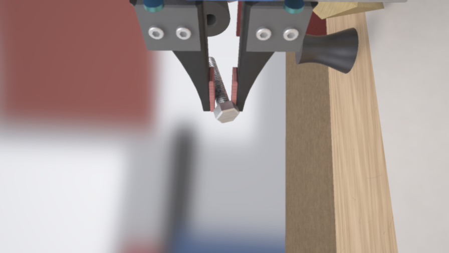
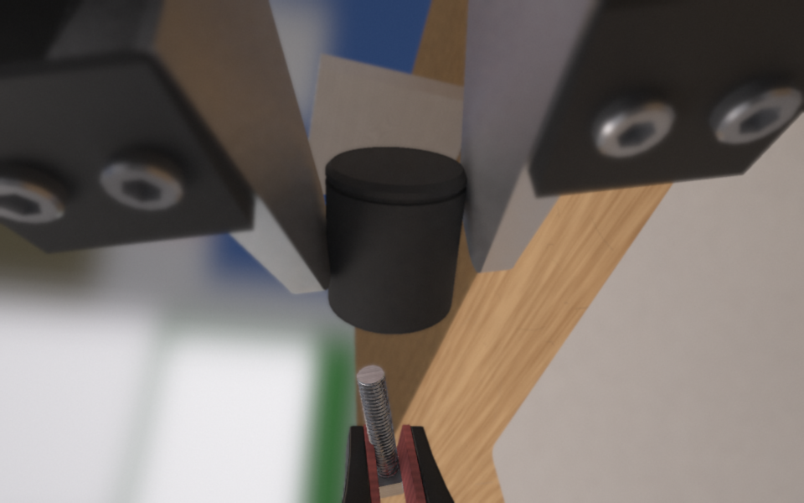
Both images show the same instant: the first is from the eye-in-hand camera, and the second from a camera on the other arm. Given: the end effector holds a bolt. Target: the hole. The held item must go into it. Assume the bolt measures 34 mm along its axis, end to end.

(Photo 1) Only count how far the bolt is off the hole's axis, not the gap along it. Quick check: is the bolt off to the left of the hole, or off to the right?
It's off to the left.

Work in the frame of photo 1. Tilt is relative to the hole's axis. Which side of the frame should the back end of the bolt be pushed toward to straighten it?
Left

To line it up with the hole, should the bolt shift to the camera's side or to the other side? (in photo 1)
the camera's side
